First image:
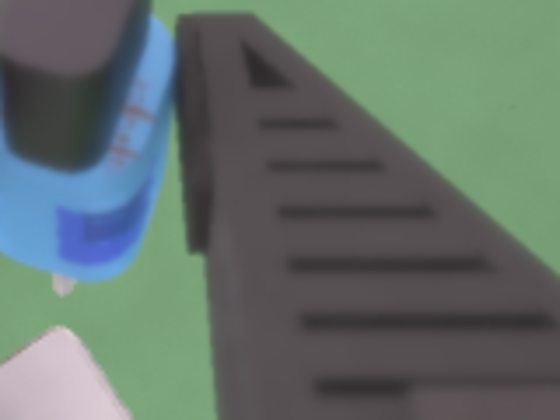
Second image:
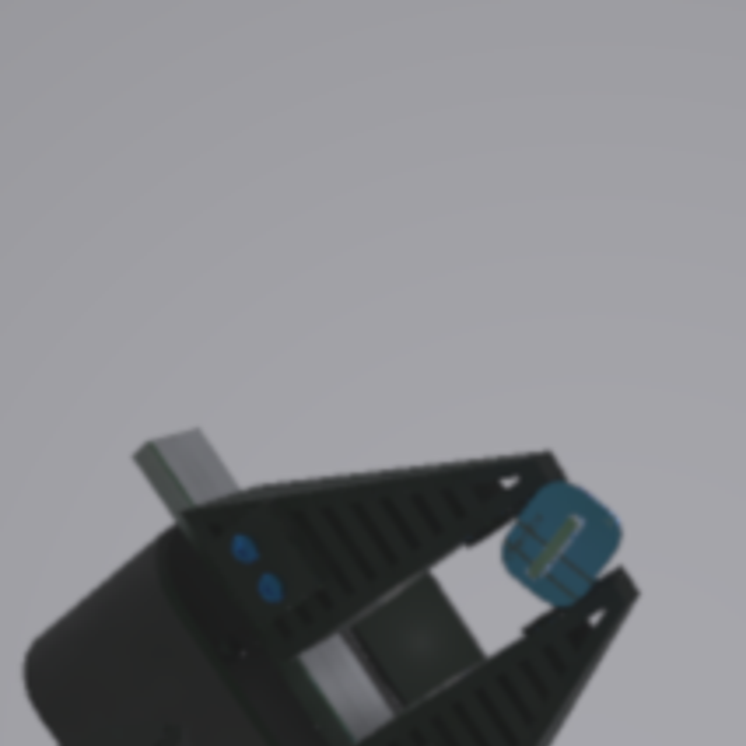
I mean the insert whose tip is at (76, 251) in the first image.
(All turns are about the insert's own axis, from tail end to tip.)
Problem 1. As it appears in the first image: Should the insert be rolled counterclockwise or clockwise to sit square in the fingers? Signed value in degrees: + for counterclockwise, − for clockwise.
19
